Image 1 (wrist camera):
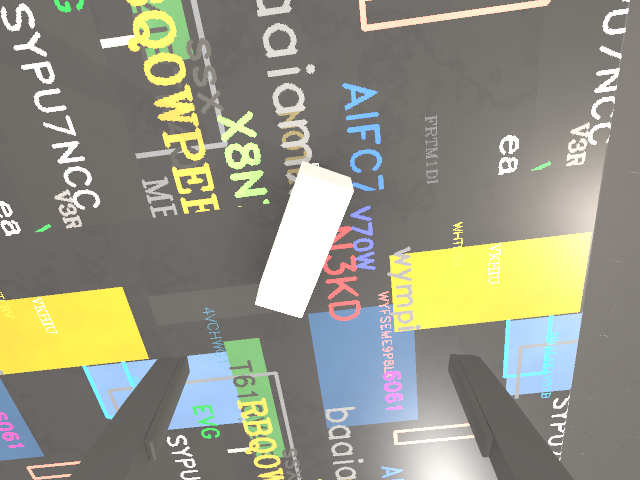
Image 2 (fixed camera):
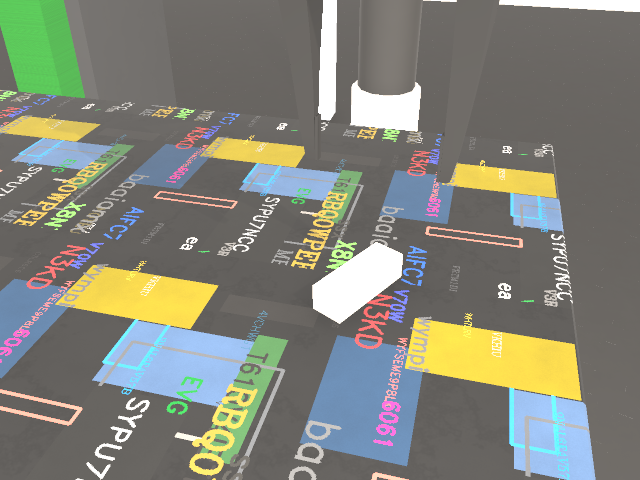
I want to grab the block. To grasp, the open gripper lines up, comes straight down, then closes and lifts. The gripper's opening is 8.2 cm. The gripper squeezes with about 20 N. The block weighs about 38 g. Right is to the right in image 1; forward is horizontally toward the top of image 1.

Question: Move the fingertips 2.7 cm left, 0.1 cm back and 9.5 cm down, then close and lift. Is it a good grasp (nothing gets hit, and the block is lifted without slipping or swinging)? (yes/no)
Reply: yes

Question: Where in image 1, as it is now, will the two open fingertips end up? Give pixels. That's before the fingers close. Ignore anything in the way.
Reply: [186, 239] and [346, 238]

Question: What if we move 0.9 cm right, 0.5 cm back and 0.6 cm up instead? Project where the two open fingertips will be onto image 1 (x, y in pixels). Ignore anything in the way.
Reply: [214, 388] and [480, 385]

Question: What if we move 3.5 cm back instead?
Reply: [201, 441] and [436, 439]

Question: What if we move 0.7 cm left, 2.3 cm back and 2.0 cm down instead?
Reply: [193, 374] and [409, 372]

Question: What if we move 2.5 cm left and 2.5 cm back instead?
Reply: [123, 420] and [365, 418]
